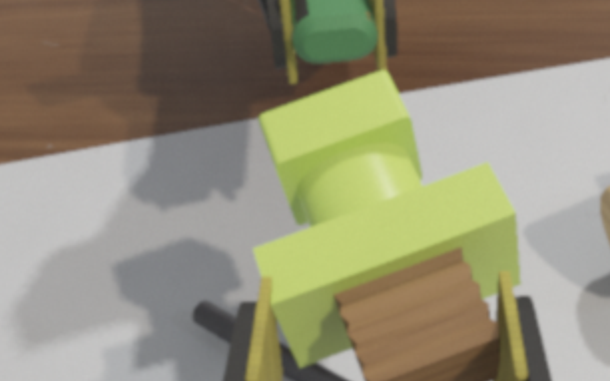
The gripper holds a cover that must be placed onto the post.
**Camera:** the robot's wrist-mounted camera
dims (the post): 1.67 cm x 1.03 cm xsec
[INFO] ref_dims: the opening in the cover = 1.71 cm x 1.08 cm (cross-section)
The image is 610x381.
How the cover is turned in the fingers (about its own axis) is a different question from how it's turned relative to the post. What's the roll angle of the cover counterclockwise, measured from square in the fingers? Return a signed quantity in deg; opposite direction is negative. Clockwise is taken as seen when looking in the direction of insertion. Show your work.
Across its leading end, its midline runs from (268, 147) to (394, 101)
Square in the fingers, that would run from (266, 141) to (394, 108)
So it's rolled about 8° counterclockwise
Final answer: 8
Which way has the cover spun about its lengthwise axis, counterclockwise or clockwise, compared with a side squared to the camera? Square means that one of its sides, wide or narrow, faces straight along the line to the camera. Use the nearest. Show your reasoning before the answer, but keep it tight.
Across its leading end, its midline runs from (268, 147) to (394, 101)
Square to the camera, that would run from (269, 151) to (393, 98)
So it's rolled about 5° clockwise
Final answer: Clockwise
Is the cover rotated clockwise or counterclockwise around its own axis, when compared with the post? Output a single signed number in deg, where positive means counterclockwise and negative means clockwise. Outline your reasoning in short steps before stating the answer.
Across its leading end, its midline runs from (268, 147) to (394, 101)
Matched to the post, that would run from (266, 140) to (394, 109)
So it's rolled about 10° counterclockwise
Final answer: 10
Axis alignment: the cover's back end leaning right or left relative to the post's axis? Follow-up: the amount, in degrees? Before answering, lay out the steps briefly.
Leading end at (331, 124)
50 mm back along its center line: (429, 357)
If it were straight, that would be at (357, 329)
The difference has a component of 69.0 px right
At about 7.11 px/mm, that's 69.0 / 7.11 = 9.7 mm
Its back end leans asin(9.7 / 50) = 11° that way, so its leading end points left
Final answer: Right, 11°
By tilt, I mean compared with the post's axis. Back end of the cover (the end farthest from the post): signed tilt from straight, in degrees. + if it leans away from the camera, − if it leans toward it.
12°
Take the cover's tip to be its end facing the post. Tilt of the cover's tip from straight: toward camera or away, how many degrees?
Toward, 12°
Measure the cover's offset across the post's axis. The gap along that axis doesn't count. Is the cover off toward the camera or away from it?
away
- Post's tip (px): (336, 43)
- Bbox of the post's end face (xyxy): [303, 28, 368, 59]
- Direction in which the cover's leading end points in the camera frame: [-0.26, -0.69, 0.67]
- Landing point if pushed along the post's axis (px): (323, 62)
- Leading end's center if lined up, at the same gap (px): (346, 105)
